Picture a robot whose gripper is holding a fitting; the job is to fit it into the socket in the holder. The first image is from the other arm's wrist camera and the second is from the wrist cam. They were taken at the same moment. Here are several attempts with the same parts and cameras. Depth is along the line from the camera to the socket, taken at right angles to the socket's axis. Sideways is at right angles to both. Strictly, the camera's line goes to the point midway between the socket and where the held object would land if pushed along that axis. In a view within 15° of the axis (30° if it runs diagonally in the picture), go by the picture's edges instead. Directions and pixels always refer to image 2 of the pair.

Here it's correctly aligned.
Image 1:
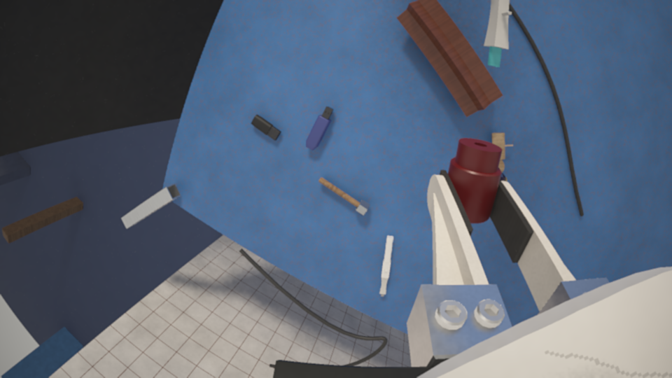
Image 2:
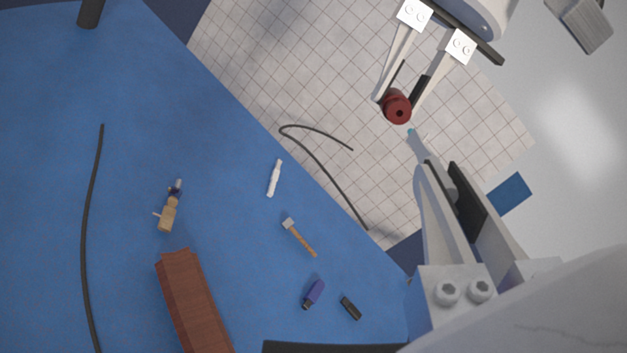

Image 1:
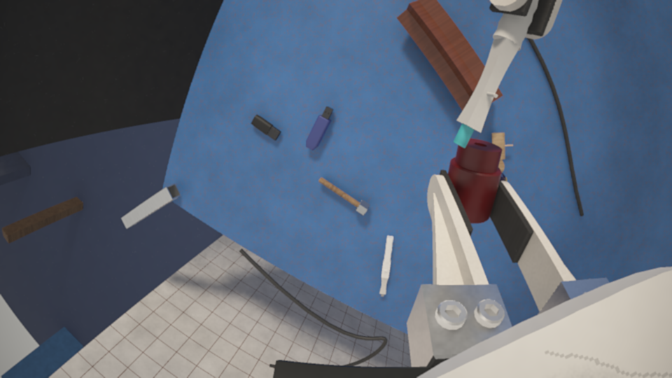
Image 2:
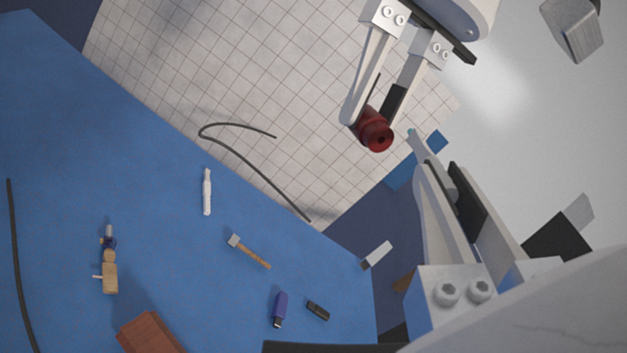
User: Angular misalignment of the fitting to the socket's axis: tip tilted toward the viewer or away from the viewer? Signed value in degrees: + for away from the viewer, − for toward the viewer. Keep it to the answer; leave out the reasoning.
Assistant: 18
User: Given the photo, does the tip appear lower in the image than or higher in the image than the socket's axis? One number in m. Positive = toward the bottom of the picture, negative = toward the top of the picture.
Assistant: -0.013
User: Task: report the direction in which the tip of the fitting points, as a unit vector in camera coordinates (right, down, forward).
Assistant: [0.04, -0.53, 0.84]

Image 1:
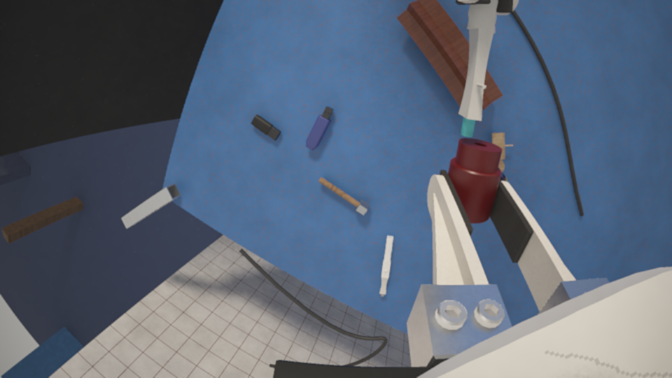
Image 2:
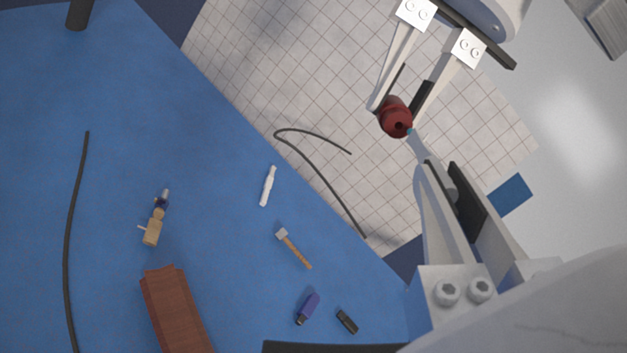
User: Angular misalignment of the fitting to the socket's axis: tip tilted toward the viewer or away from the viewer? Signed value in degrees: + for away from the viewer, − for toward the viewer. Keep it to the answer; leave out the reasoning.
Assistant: 0
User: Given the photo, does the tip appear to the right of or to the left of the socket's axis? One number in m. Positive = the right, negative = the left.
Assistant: 0.004
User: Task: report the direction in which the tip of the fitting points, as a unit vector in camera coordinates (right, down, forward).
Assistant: [0.04, -0.53, 0.84]

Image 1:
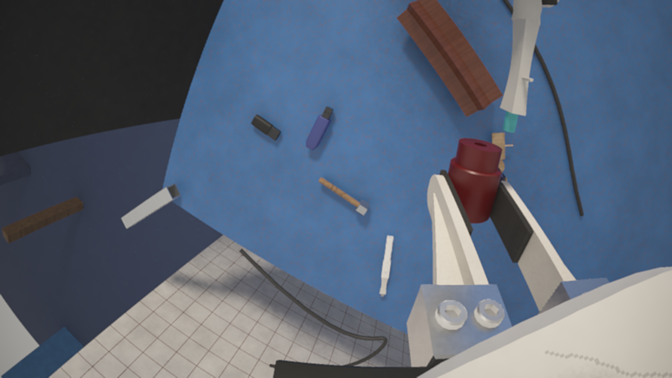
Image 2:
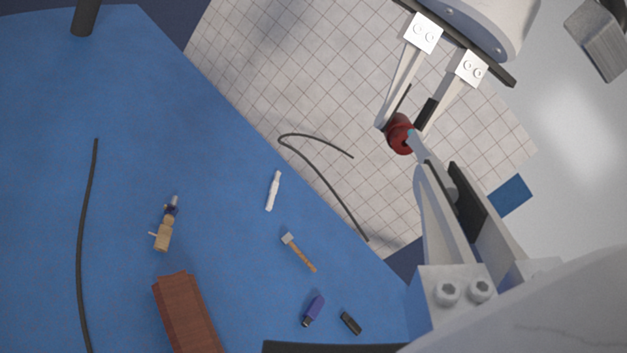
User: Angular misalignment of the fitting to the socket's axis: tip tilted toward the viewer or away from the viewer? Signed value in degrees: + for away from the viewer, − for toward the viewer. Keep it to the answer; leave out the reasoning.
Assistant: 1
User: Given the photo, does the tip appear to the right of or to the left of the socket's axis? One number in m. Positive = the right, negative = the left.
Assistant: 0.005
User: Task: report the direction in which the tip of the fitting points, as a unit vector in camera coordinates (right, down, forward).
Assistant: [0.04, -0.52, 0.85]

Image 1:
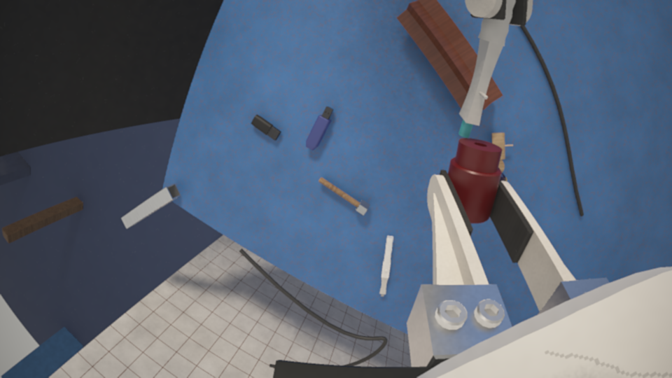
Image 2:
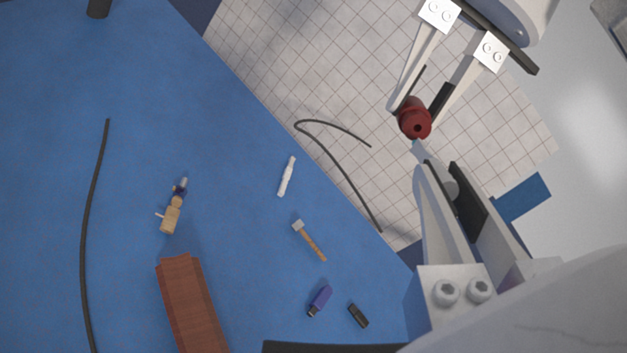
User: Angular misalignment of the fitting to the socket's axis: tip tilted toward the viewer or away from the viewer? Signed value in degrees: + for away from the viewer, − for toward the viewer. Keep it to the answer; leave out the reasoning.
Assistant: 9
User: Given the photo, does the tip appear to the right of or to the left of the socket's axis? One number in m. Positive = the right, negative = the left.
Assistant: -0.004
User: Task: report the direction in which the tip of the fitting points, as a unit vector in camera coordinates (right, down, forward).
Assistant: [0.10, -0.40, 0.91]
